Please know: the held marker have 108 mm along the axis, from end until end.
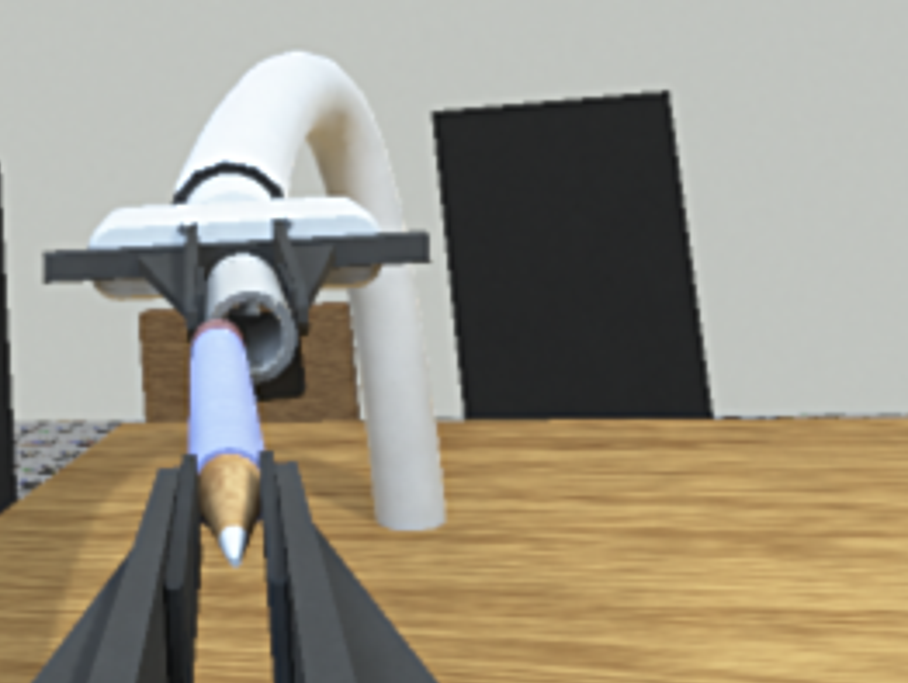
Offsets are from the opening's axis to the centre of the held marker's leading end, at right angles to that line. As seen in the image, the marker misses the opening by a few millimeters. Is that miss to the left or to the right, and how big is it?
To the left, 7.5 mm

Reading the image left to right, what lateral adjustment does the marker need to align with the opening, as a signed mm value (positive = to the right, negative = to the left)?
+7.5 mm
